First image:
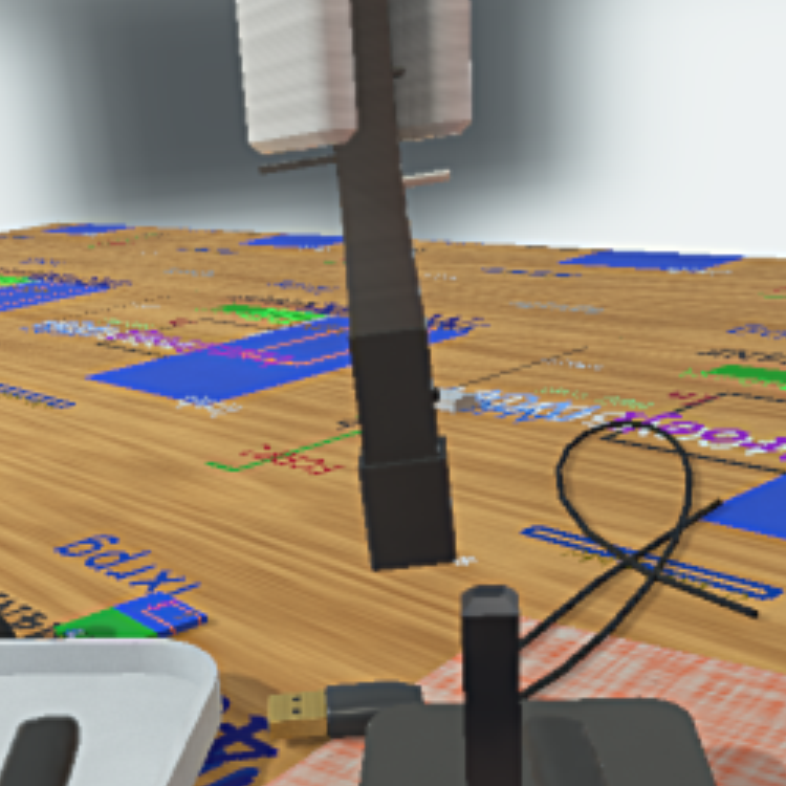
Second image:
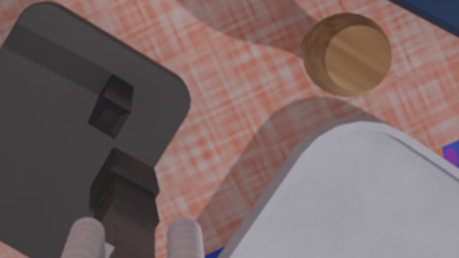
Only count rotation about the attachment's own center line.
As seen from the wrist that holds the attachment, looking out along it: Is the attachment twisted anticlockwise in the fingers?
No
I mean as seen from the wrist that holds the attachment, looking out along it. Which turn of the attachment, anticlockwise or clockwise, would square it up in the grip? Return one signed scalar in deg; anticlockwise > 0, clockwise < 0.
30
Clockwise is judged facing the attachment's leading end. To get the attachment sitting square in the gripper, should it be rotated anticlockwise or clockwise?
Clockwise
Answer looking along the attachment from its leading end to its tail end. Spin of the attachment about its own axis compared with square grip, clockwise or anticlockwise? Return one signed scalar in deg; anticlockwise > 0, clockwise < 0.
30
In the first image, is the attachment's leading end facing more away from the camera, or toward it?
Away
